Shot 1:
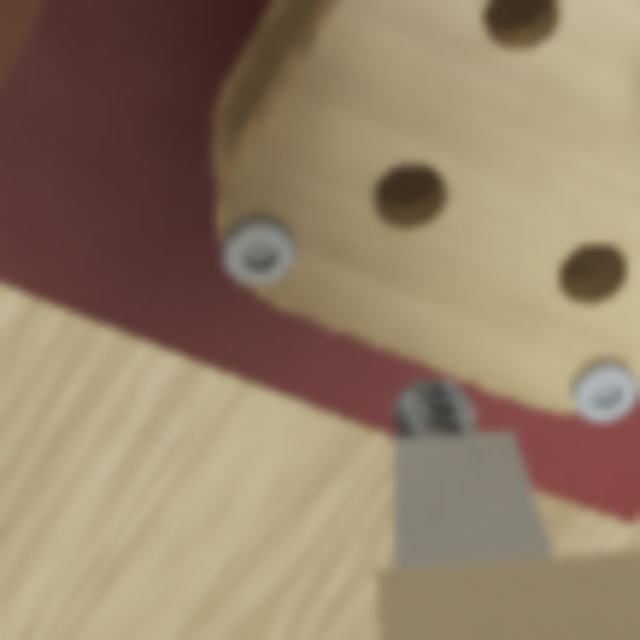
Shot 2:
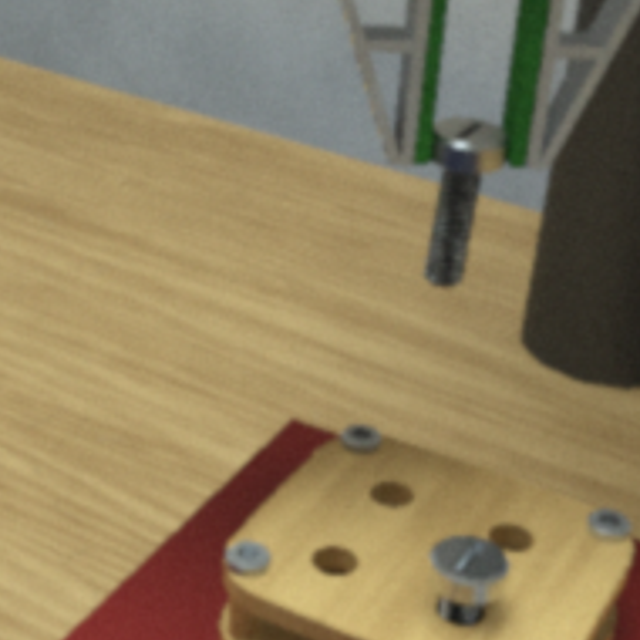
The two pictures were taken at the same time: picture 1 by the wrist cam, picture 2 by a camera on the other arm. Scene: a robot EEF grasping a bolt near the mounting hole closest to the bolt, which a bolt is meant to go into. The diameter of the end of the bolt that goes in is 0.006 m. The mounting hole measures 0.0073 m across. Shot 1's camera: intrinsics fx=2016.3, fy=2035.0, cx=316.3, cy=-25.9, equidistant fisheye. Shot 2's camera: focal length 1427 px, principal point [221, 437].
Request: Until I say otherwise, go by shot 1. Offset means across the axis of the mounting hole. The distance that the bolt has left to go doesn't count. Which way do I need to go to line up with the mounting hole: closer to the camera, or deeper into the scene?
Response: Deeper into the scene.
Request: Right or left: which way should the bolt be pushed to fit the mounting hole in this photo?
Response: It should be pushed to the right.
